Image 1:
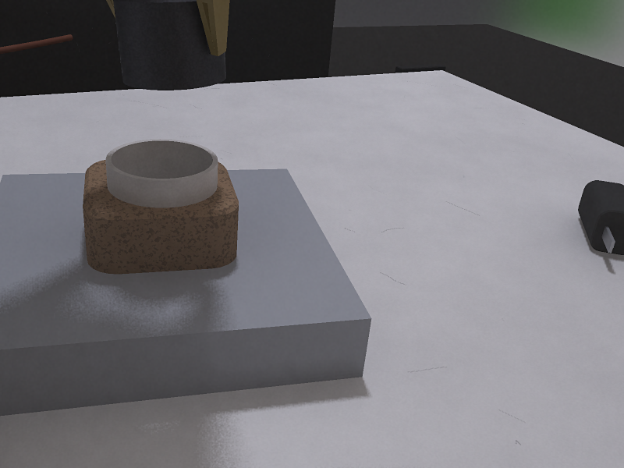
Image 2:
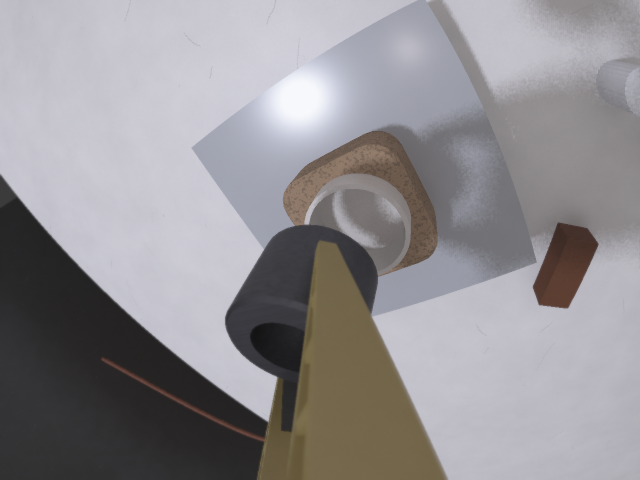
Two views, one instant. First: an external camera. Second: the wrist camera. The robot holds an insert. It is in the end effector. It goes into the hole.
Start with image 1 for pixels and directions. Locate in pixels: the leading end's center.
[175, 78]

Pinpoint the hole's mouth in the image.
[162, 158]

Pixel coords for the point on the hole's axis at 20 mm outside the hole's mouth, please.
[161, 106]

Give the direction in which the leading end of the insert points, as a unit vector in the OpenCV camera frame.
[0.00, 0.90, 0.43]

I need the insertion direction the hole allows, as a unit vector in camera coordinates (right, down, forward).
[-0.09, 0.88, 0.47]

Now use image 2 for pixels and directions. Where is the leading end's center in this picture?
[319, 273]

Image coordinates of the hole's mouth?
[356, 234]

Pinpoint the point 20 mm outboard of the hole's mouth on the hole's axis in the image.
[346, 264]

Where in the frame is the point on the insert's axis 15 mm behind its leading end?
[305, 309]

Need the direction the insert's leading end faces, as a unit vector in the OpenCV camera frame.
[0.28, -0.60, 0.74]

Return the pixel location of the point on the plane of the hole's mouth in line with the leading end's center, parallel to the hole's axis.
[337, 228]

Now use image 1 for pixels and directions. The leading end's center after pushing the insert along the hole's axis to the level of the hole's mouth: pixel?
[175, 153]

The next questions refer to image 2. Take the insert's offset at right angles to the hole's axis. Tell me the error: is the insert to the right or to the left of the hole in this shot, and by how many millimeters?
To the left, 7 millimeters

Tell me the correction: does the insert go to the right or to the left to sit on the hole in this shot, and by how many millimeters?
To the right, 7 millimeters
